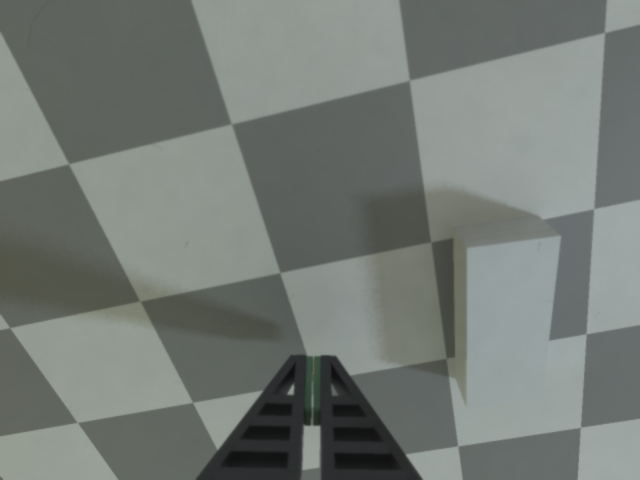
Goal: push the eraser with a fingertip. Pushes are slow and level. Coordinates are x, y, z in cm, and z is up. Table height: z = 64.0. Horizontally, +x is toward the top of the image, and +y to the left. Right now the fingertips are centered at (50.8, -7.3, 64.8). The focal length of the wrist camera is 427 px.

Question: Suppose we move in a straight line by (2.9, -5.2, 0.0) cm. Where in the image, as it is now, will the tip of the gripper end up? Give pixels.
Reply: (514, 277)

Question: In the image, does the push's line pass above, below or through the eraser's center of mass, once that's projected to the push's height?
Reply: Above it

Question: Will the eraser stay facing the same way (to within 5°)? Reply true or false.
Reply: false
